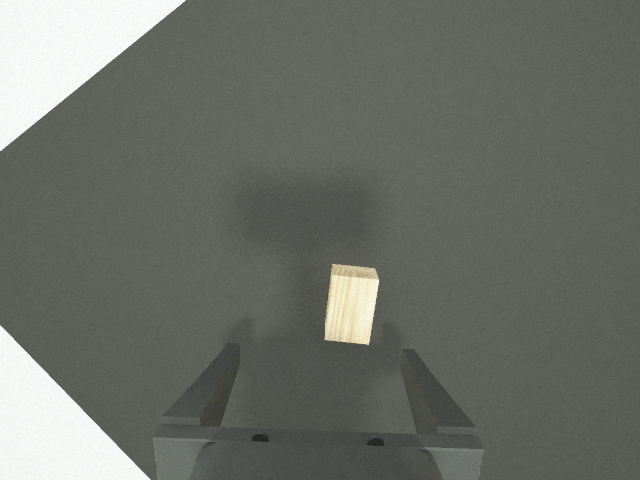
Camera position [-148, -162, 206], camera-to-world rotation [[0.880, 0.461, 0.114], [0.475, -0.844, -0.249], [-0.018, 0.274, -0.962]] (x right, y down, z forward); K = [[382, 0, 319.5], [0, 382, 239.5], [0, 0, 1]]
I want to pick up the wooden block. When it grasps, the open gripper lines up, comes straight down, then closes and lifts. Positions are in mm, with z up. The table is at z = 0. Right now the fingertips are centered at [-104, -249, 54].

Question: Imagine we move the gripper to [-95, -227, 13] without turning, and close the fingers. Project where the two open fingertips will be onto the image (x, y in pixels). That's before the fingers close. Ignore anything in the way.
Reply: [288, 285] and [423, 289]

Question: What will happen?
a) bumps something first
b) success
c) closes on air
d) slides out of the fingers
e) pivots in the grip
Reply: b

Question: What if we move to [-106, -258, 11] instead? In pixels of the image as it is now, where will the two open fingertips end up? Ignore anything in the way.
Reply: [245, 321] and [375, 325]

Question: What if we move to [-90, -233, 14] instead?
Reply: [291, 300] and [425, 305]

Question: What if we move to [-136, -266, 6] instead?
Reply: [194, 305] and [322, 309]

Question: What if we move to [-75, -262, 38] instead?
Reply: [288, 379] and [432, 384]

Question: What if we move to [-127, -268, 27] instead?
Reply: [195, 333] and [335, 338]

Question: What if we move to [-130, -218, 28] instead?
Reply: [229, 250] and [379, 255]

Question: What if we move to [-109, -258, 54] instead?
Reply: [222, 362] and [382, 367]

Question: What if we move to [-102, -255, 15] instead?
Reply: [254, 324] and [386, 328]
